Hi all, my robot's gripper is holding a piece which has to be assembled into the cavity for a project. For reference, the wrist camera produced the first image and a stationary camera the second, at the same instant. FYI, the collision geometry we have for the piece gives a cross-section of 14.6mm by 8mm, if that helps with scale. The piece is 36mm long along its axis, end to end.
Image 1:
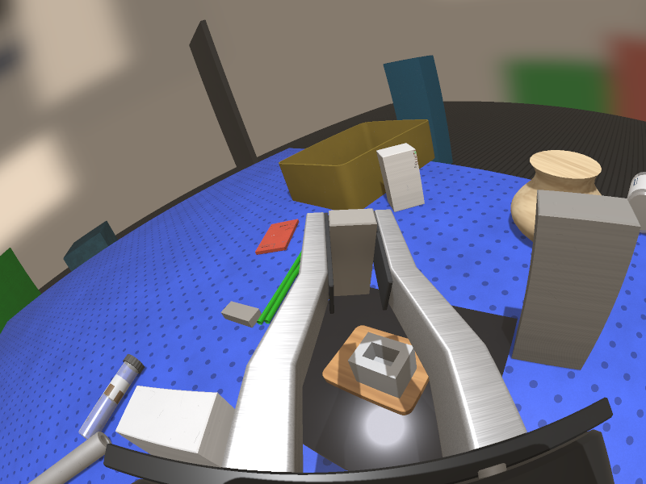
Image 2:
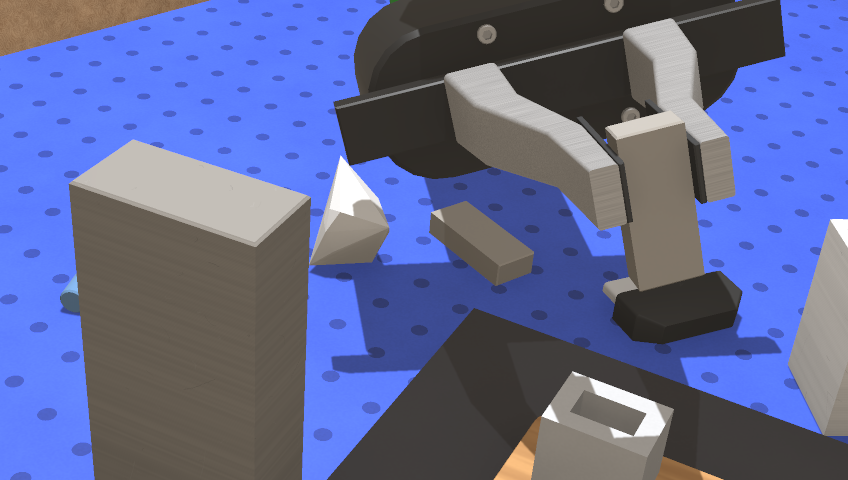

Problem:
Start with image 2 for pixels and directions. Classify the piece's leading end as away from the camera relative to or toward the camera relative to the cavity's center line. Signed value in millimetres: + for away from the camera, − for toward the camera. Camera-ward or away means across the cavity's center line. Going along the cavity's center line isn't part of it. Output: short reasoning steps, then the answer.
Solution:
Image 2: lower end at (666, 276), cavity at (608, 412)
Image 1: lower end at (349, 287), cavity at (380, 353)
Let g be the gap along the axis, d the offset away from image 2's camera, and s the offset to the right in image 2
s ≈ 6.4 mm
In image 2 it looks 31.3 mm out along the axis: 0.77 g + 0.64 d - 0.01 s = 31.3
In image 1 it looks 28.4 mm out along the axis: 0.59 g - 0.7 d + 0.39 s = 28.4
Solving: g = 42.0 mm, d = -1.6 mm
Final answer: -1.6

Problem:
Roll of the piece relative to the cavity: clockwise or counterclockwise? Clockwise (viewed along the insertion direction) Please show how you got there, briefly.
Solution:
Across its lower end, its midline runs from (636, 284) to (696, 268)
Matched to the cavity, that would run from (636, 275) to (697, 278)
So it's rolled about 37° counterclockwise
Final answer: counterclockwise

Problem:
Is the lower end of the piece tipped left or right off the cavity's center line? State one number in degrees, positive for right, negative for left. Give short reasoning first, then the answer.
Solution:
Lower end at (666, 276)
30 mm back along its center line: (647, 149)
If it were straight, that would be at (692, 156)
The difference has a component of 45.3 px left
At about 4.93 px/mm, that's 45.3 / 4.93 = 9.2 mm
Its back end leans asin(9.2 / 30) = 18° that way, so its lower end points right
Final answer: 18
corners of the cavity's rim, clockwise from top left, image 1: (371, 342), (400, 351), (390, 366), (362, 356)
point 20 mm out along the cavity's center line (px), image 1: (373, 327)
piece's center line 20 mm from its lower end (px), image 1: (351, 252)
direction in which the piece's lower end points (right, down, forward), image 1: [0.04, 0.73, 0.68]
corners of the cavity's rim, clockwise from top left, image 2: (584, 390), (646, 413), (633, 436), (569, 411)
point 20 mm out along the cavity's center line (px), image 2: (621, 345)
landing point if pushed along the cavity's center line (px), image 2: (634, 422)
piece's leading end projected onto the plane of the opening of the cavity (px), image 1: (369, 349)

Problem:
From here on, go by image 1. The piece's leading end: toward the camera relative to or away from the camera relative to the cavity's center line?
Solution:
away
